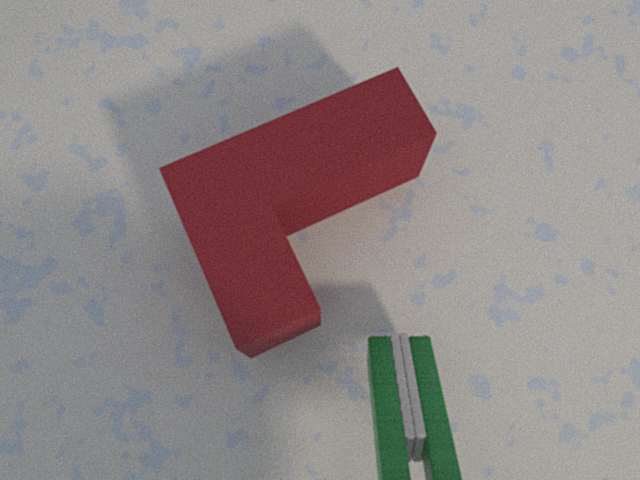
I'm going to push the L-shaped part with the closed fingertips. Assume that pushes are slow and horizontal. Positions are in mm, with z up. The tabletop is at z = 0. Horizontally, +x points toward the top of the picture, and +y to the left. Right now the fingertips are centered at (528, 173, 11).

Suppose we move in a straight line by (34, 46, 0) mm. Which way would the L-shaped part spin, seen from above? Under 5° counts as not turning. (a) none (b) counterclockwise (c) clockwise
c
